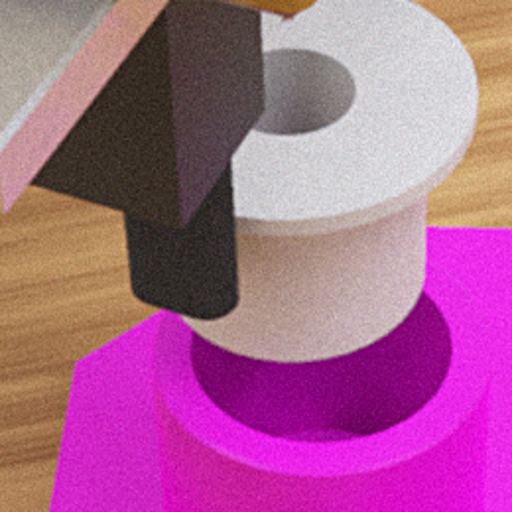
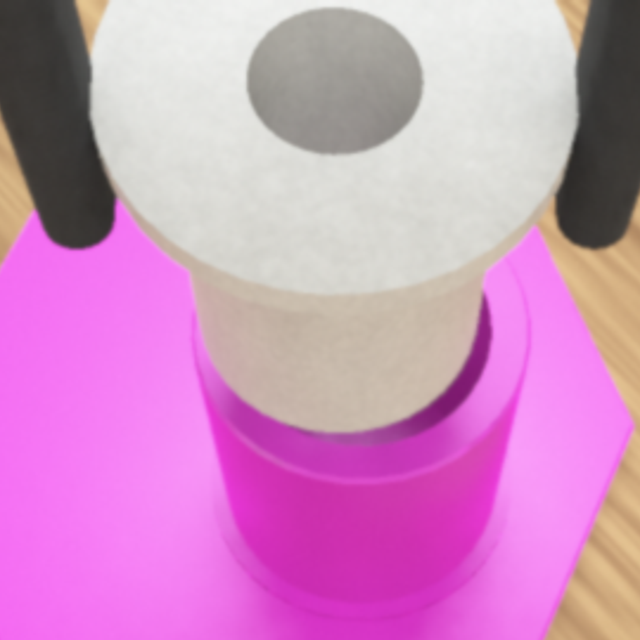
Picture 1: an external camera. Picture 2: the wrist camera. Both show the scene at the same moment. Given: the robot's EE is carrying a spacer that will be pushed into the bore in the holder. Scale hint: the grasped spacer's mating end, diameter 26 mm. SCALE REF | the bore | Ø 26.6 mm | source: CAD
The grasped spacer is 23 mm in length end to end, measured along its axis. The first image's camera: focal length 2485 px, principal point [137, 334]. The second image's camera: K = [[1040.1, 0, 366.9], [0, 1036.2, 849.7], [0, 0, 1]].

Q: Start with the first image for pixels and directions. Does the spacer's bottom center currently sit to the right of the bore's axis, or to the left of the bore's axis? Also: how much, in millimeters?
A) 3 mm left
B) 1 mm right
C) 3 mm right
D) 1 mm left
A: A

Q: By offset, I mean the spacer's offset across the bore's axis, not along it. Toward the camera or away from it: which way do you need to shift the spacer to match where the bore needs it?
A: Toward

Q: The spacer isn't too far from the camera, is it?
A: Yes, it is.
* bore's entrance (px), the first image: [320, 346]
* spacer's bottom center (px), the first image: [294, 267]
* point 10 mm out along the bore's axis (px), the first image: [319, 274]
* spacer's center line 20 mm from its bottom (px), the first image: [289, 115]
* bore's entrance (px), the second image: [361, 327]
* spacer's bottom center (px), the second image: [338, 306]
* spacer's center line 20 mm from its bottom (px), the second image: [335, 116]
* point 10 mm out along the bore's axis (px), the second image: [361, 252]
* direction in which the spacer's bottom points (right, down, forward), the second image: [-0.02, 0.19, 0.98]
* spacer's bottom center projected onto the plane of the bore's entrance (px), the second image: [339, 360]
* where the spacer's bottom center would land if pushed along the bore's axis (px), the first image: [295, 321]
